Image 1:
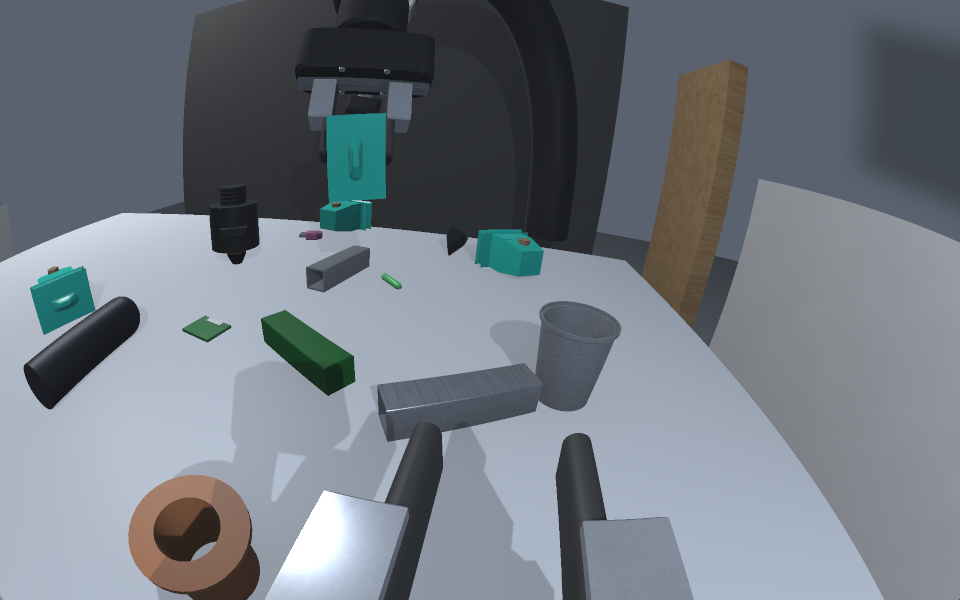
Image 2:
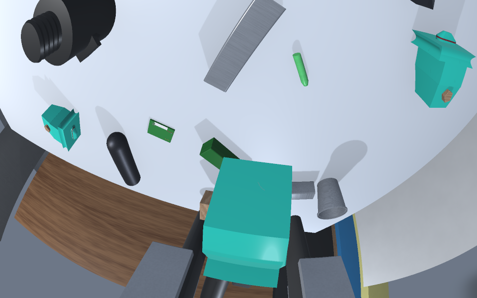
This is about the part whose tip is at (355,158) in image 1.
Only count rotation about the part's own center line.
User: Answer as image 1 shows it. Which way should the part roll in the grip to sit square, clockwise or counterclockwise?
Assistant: clockwise

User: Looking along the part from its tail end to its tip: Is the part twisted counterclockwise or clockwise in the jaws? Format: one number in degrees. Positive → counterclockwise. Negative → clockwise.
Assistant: -5

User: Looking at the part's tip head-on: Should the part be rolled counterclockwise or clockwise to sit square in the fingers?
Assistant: clockwise
